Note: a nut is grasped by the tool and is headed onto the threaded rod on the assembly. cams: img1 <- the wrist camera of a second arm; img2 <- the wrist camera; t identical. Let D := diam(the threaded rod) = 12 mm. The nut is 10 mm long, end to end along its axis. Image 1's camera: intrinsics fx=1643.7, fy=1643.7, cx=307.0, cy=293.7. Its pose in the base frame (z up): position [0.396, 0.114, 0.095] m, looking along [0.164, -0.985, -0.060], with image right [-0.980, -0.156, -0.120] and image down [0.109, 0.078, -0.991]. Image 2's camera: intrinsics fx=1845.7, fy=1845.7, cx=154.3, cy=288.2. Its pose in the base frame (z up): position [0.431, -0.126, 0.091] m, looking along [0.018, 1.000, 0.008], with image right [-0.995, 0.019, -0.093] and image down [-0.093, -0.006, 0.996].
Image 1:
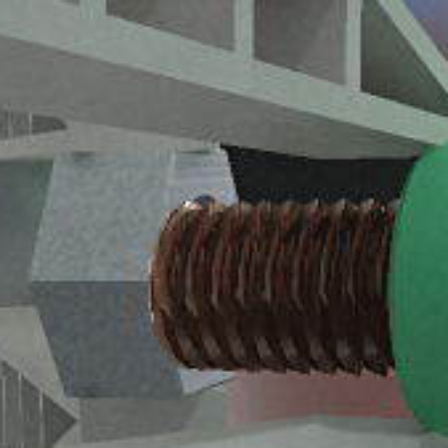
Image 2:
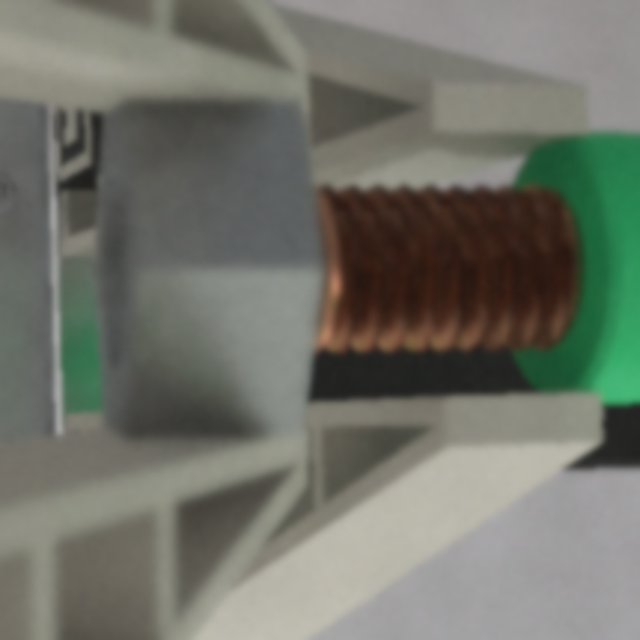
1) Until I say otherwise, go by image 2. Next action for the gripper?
Swing the nut's tail end 5° toward the camera, pivoting on its leading end. Shift the nut 16 mm away from the camera. Then push it straight on.
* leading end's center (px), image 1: (206, 270)
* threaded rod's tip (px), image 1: (185, 286)
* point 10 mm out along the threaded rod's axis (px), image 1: (61, 285)
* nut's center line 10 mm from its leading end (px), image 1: (93, 271)
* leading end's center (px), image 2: (283, 269)
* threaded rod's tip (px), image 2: (302, 269)
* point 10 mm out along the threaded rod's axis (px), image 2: (161, 270)
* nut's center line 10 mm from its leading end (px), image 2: (117, 269)
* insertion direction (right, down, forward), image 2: [0.97, -0.01, 0.22]
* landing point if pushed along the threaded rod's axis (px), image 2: (382, 268)
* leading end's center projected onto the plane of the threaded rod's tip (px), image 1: (278, 270)
